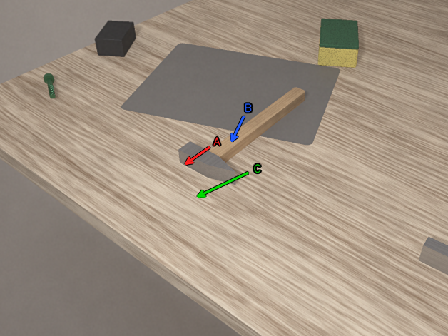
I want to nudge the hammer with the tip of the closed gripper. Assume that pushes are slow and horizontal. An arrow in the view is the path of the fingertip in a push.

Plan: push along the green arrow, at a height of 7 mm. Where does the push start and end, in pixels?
From (247, 172) to (198, 196)

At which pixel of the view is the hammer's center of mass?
(212, 156)

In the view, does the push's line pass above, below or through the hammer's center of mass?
Below it

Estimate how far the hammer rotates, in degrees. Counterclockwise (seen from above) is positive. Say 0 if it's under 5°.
-48
